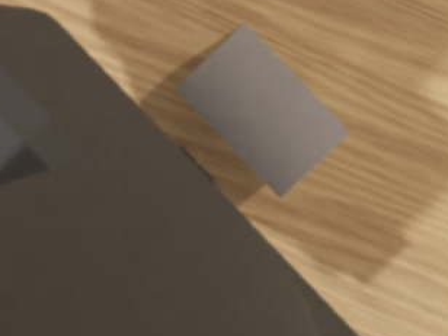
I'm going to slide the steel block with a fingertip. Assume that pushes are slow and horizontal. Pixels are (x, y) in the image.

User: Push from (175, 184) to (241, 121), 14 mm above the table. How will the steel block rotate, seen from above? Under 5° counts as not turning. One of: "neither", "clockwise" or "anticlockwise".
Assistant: neither
